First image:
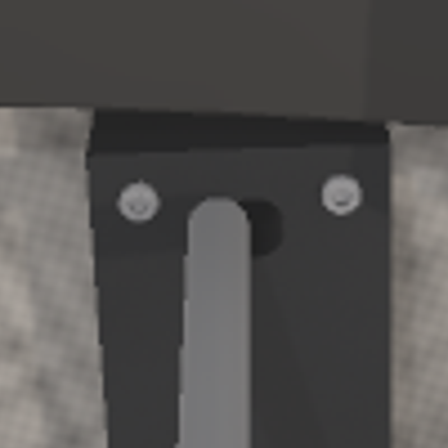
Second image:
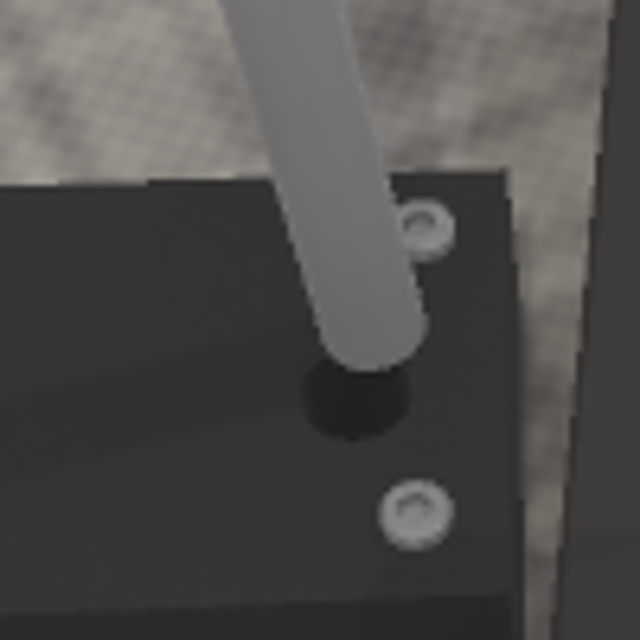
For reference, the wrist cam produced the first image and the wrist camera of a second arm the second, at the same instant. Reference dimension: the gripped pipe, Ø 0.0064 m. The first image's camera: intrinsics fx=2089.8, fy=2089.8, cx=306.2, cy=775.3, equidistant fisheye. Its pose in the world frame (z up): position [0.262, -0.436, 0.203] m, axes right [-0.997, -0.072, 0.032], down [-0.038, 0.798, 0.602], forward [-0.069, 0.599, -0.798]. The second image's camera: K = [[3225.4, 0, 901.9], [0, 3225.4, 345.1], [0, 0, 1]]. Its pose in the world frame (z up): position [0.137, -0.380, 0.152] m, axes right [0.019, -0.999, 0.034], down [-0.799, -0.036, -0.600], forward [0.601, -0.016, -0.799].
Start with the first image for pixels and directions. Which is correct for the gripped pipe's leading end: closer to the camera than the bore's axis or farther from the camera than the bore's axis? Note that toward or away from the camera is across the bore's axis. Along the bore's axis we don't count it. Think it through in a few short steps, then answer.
The first image: tip at (218, 224), bore at (253, 228)
The second image: tip at (374, 329), bore at (356, 393)
Let g be the gap along the axis, d the offset away from the first image's camera, and s the offset to the right in the first image
s ≈ -3.9 mm
In the first image it looks -0.5 mm out along the axis: 0.37 g + 0.93 d + 0.02 s = -0.5
In the second image it looks 3.8 mm out along the axis: 0.6 g + 0.15 d - 0.79 s = 3.8
Solving: g = 1.5 mm, d = -1.0 mm
Answer: Closer
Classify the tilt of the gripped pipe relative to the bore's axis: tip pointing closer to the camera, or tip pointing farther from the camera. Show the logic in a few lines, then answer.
Tip at (218, 224)
30 mm back along its center line: (215, 362)
If it were straight, that would be at (216, 340)
The difference has a component of 21.9 px farther from the camera
At about 9.33 px/mm, that's 21.9 / 9.33 = 2.3 mm
Its tail end leans asin(2.3 / 30) = 4° that way, so its tip points closer to the camera
Answer: Closer
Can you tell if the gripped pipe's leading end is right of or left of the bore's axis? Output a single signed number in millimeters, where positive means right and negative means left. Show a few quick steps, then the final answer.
Tip at (218, 224), bore at (253, 228)
Gap along the axis ≈ 1.5 mm
Pushed straight in, it lands at (218, 219)
Its miss has a component of 35.4 px left
Scale that way ≈ 9.16 px/mm
Offset = 35.4 / 9.16 = 3.9 mm
Answer: -3.9
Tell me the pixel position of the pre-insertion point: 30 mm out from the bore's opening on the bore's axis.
(256, 343)
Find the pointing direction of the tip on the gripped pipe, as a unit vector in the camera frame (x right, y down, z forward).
[-0.03, -0.66, 0.75]
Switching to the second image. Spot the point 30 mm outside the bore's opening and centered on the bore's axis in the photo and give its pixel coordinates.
(301, 70)
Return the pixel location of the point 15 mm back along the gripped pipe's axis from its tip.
(329, 174)
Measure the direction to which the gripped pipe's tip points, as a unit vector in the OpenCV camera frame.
[0.04, 0.60, 0.80]
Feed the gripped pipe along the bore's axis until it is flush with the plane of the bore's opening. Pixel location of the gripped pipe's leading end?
(376, 343)
